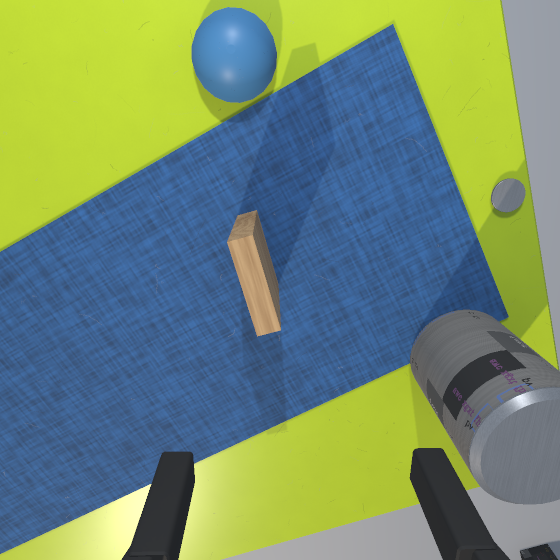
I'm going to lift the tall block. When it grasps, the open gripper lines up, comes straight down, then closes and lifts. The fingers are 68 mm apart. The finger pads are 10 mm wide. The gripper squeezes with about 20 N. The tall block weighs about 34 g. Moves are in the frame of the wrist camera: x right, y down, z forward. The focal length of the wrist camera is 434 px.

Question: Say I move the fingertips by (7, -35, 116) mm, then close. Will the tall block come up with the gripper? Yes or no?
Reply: No

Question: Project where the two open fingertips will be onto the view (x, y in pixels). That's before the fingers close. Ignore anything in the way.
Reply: (245, 320) and (362, 320)
